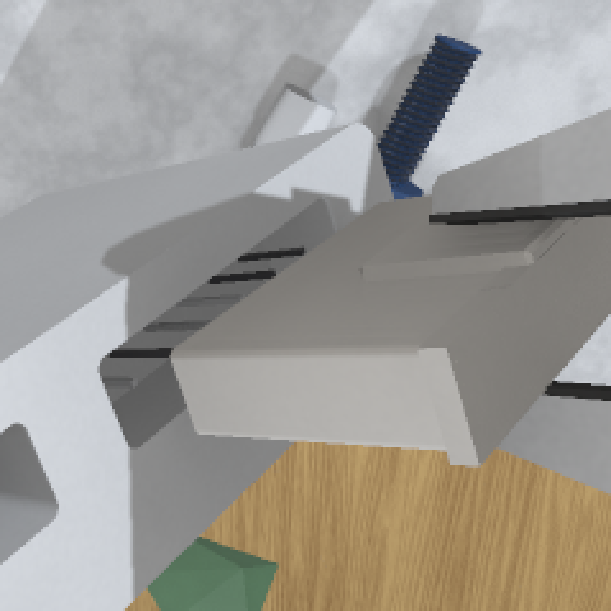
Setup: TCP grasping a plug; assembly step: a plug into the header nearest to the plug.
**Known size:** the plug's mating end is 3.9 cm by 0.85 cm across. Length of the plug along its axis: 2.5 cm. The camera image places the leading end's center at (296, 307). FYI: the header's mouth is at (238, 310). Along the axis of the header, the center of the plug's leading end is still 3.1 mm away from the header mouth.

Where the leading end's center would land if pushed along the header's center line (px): (270, 308)
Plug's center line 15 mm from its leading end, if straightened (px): (445, 298)
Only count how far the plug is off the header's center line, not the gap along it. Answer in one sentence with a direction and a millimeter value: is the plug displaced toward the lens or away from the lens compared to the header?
It is displaced 5.2 mm away from the lens.
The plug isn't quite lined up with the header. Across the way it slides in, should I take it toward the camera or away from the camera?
toward
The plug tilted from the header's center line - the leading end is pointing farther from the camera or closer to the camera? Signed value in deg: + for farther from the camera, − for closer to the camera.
0
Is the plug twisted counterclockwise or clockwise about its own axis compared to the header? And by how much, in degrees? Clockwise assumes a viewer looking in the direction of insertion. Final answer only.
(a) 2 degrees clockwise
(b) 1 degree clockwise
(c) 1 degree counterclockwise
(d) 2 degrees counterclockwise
a
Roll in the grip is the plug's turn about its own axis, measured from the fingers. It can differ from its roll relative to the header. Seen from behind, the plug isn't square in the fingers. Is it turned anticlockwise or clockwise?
anticlockwise
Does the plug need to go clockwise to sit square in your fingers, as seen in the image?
Yes
